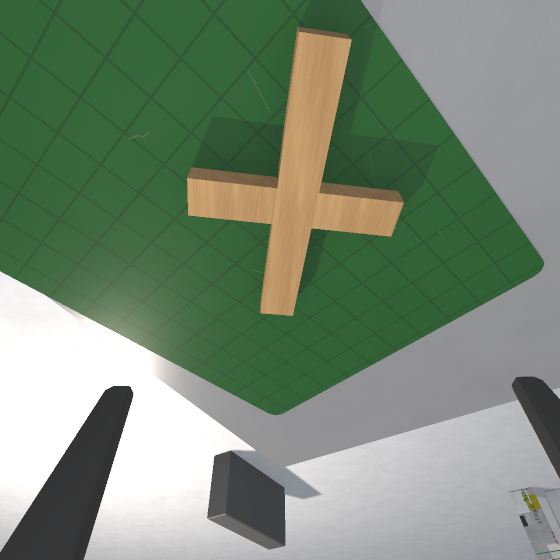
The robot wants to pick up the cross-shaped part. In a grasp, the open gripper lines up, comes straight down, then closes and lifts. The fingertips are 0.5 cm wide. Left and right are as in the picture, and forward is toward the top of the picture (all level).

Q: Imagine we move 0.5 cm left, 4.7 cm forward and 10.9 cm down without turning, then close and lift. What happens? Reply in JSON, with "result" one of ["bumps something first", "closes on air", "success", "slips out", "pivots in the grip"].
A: {"result": "success"}
